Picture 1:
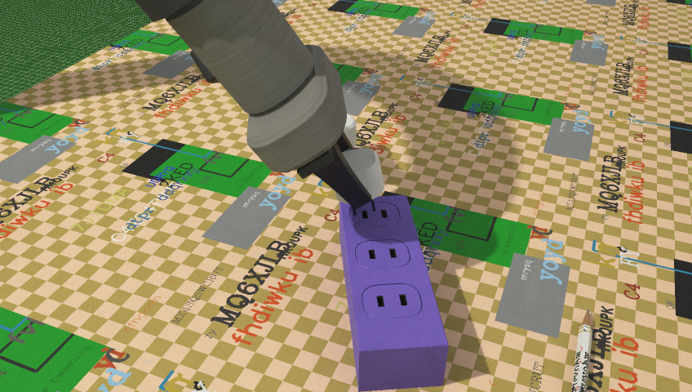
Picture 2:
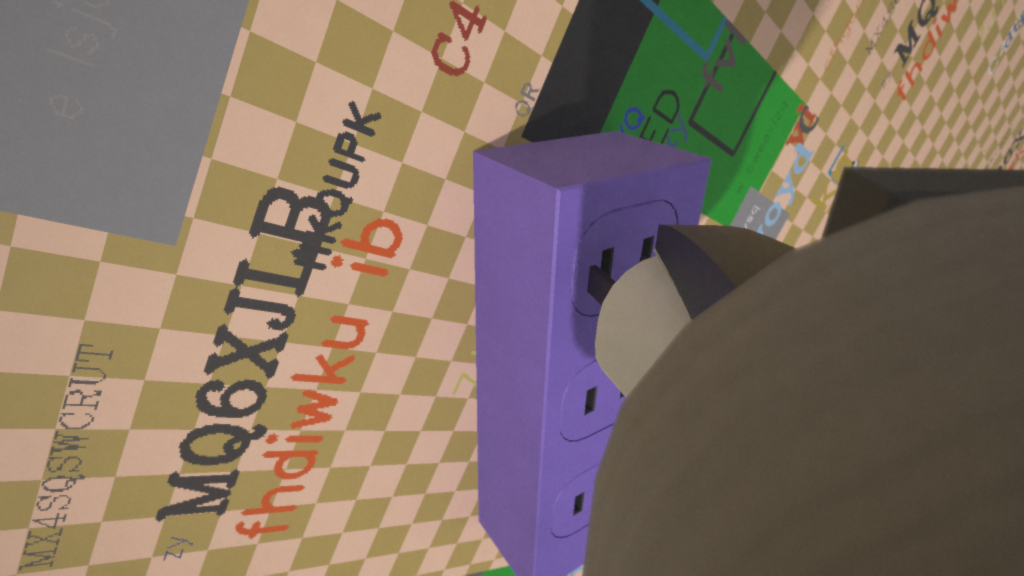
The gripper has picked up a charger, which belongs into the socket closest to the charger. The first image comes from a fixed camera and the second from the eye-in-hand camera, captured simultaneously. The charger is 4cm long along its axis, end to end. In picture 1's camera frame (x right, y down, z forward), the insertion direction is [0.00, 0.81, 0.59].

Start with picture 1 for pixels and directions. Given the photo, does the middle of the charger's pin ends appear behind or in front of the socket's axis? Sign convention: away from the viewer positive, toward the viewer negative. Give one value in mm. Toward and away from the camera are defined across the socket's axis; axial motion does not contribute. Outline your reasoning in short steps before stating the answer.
Picture 1: tip at (364, 210), socket at (374, 214)
Picture 2: tip at (615, 272), socket at (627, 259)
Let g be the gap along the axis, d the offset away from picture 1's camera, and s the offset to the right in picture 1
s ≈ -6.7 mm
In picture 1 it looks 2.0 mm out along the axis: 0.79 g + 0.61 d + 0.01 s = 2.0
In picture 2 it looks 3.8 mm across the axis (down is positive): -0.91 d - 0.41 s = 3.8
Solving: g = 3.5 mm, d = -1.2 mm
So: -1.2
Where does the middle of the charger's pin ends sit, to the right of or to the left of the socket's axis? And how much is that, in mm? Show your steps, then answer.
Tip at (364, 210), socket at (374, 214)
Gap along the axis ≈ 3.5 mm
Pushed straight in, it lands at (364, 214)
Its miss has a component of 10.2 px to the left
Scale that way ≈ 1.53 px/mm
Offset = 10.2 / 1.53 = 6.7 mm
So: 6.7 mm left
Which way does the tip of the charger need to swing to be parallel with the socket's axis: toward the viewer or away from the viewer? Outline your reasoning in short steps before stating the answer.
Tip at (364, 210)
30 mm back along its center line: (356, 173)
If it were straight, that would be at (365, 172)
The difference has a component of 1.2 px toward the viewer
At about 0.89 px/mm, that's 1.2 / 0.89 = 1.3 mm
Its tail end leans asin(1.3 / 30) = 2° that way, so its tip points away from the viewer
So: toward
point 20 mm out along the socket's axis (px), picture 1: (375, 189)
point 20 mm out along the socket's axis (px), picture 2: (696, 295)
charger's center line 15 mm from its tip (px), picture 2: (656, 306)
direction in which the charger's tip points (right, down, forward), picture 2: [-0.38, -0.47, 0.80]
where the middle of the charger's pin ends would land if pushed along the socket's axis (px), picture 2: (605, 266)
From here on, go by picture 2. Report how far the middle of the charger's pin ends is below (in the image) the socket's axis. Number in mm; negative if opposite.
3.9
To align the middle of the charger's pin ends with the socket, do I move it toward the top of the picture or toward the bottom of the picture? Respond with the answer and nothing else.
up
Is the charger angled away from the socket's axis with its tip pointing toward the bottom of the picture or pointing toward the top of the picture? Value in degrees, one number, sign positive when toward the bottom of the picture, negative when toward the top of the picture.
-7
